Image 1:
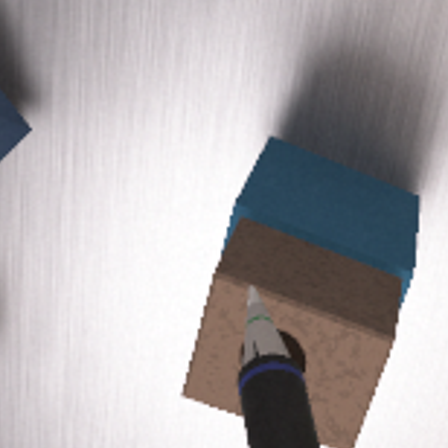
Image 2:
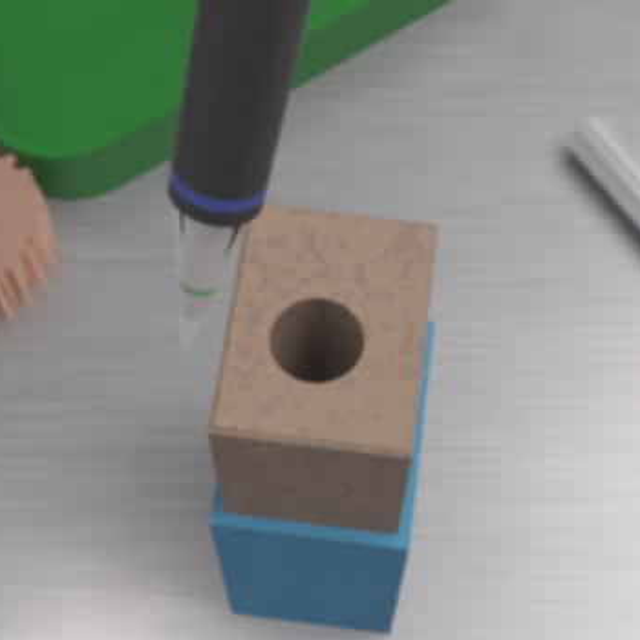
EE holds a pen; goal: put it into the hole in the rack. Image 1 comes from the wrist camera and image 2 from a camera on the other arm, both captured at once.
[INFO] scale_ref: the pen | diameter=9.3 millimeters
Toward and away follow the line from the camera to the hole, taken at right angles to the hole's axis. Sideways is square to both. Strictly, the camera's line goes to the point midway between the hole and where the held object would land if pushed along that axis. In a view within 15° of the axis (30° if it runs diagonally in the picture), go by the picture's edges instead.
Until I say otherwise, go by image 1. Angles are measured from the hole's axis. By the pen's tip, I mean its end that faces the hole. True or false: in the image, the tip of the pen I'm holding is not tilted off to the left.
False
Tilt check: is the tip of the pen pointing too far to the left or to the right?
left
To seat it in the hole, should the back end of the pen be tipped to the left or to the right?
left
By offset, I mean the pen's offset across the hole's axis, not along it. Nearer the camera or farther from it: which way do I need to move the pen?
Farther from it.
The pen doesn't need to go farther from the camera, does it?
Yes, it does.
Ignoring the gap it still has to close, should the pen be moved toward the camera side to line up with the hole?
No
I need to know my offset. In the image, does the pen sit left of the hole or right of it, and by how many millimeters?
Left of it, 7 mm
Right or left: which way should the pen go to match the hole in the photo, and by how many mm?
Right, 7 mm
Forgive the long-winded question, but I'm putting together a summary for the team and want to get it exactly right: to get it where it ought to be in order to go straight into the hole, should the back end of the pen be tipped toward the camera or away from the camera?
Toward
